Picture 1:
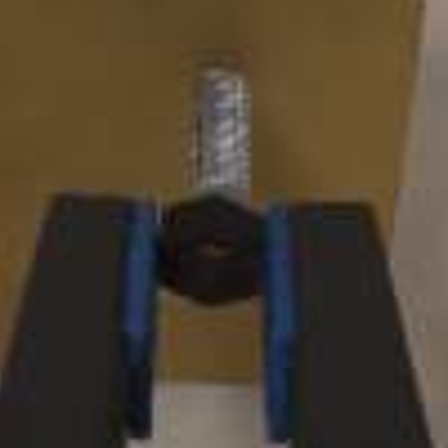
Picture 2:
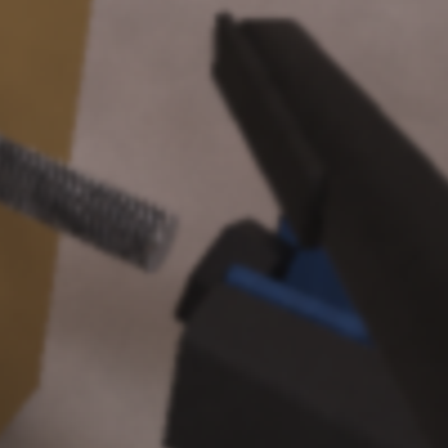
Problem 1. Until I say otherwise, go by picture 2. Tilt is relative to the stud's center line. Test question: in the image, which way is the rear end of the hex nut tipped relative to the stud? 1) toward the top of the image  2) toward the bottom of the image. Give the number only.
2
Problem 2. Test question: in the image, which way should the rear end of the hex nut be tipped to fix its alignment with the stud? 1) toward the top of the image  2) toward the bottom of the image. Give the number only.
1
